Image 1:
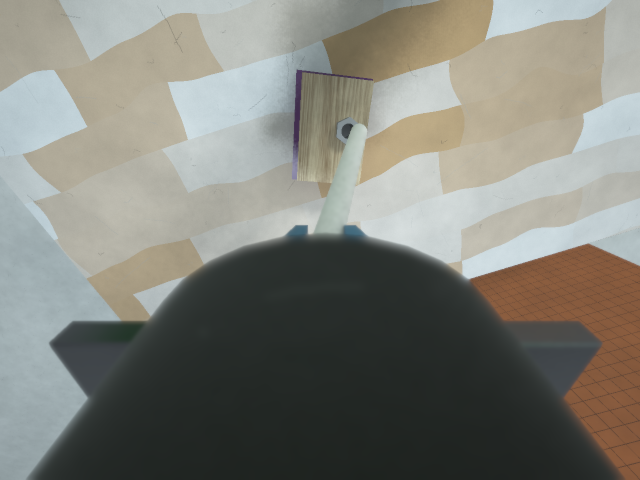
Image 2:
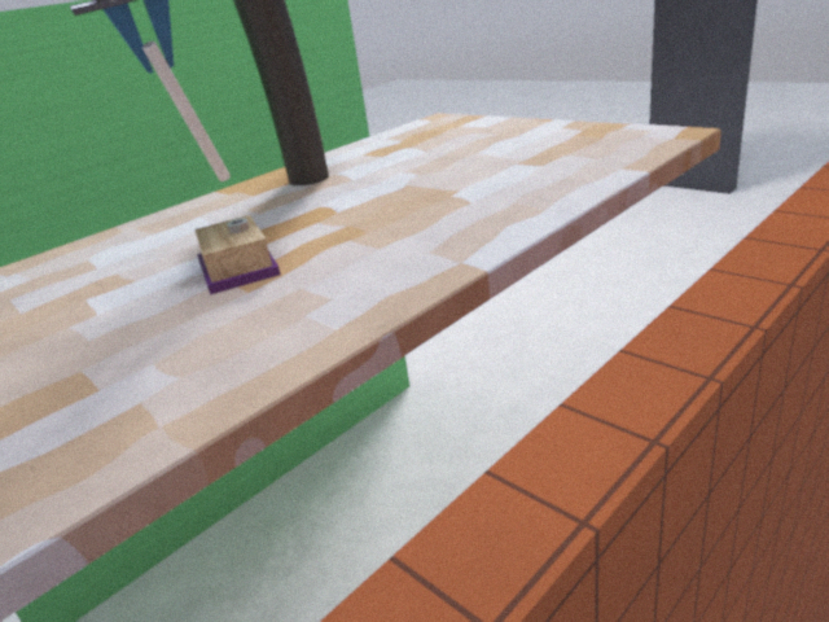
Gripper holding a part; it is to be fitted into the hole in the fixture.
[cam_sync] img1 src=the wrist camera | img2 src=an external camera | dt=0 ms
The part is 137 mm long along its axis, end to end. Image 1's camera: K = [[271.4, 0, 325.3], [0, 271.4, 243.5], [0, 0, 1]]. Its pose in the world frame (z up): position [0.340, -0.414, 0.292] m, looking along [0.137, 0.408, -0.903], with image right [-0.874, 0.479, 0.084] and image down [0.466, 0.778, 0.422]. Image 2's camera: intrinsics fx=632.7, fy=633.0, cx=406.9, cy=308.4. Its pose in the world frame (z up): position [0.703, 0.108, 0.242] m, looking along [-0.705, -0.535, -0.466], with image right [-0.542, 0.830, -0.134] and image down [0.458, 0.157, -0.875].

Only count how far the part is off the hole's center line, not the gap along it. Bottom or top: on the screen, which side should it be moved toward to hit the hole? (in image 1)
bottom
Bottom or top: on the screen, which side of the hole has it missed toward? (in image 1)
top
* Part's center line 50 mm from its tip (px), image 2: (199, 134)
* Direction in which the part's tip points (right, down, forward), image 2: [0.24, 0.63, 0.74]
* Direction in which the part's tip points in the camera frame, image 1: [0.19, -0.64, 0.75]
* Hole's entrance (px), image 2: (237, 222)
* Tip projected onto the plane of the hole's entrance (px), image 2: (236, 221)
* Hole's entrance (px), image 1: (348, 131)
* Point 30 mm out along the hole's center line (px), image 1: (354, 133)
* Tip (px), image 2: (224, 177)
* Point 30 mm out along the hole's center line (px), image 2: (229, 193)
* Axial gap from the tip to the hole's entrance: 45.7 mm
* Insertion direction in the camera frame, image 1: [-0.08, -0.42, 0.90]
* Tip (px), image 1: (359, 132)
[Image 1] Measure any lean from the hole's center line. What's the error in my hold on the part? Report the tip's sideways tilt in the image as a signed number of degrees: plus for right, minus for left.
16°
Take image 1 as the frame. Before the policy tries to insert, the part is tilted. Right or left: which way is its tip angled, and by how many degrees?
Right, 16 degrees
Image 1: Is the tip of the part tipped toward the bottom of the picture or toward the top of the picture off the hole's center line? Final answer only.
Up
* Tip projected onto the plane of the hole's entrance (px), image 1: (348, 129)
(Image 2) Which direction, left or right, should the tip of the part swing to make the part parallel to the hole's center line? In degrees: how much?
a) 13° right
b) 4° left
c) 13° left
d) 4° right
c
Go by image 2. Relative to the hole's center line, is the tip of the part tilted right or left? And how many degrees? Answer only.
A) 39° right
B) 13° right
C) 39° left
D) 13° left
B
